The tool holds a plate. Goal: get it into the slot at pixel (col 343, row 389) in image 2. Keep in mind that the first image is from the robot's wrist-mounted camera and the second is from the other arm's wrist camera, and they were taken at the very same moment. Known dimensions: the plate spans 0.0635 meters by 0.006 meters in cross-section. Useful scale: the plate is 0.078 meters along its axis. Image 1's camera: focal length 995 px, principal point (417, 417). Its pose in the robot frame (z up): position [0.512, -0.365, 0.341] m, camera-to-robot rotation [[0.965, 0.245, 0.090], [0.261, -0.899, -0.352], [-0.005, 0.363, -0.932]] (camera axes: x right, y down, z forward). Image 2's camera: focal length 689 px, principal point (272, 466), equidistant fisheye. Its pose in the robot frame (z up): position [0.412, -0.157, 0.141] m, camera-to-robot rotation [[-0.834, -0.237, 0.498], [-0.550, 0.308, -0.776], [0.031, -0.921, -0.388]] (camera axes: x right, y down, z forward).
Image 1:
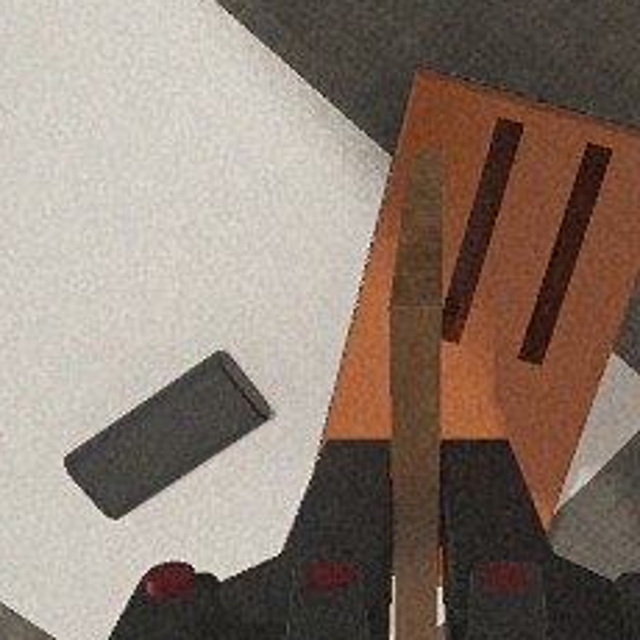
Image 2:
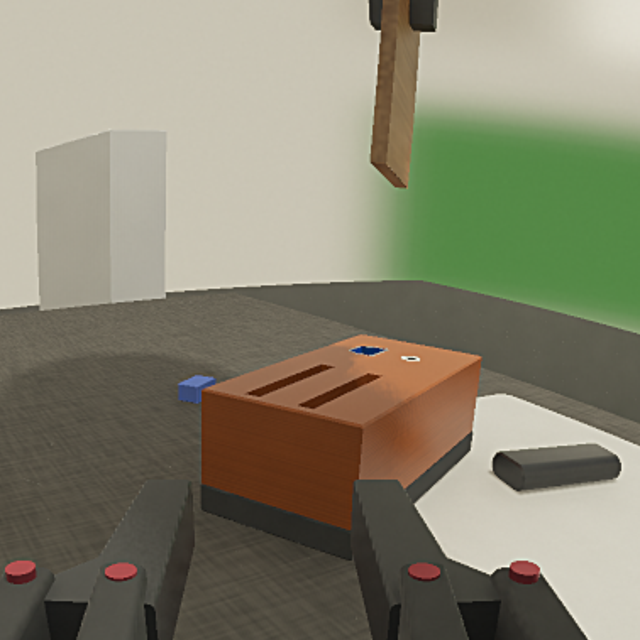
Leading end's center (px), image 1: (426, 311)
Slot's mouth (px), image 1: (477, 235)
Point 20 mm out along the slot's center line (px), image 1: (481, 249)
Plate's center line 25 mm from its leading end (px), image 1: (424, 364)
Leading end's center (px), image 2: (390, 177)
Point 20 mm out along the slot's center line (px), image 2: (346, 344)
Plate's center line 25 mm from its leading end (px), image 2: (396, 117)
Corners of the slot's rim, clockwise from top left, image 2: (296, 405), (368, 373), (382, 376), (313, 409)
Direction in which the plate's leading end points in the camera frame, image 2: [-0.09, 0.95, 0.29]
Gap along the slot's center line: 91.9 mm
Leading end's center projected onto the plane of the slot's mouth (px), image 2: (376, 395)
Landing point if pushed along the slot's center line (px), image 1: (425, 225)
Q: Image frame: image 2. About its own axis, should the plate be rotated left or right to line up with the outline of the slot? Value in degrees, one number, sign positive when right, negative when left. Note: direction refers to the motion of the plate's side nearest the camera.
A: -15
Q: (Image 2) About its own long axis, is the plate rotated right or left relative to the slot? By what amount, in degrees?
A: 15° right
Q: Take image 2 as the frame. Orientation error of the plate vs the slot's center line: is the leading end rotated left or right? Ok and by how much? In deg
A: 2° left
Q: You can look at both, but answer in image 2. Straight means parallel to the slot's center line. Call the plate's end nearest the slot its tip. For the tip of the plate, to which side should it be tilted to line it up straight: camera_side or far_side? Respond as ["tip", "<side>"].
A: ["tip", "far_side"]
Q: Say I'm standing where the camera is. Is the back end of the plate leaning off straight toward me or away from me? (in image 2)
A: Away
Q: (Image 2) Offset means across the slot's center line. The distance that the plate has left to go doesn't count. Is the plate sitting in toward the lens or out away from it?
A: in
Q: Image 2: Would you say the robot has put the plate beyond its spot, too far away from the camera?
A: No
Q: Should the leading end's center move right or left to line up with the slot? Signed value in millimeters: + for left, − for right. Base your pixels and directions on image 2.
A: 14.2
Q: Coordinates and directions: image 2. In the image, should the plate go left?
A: Yes
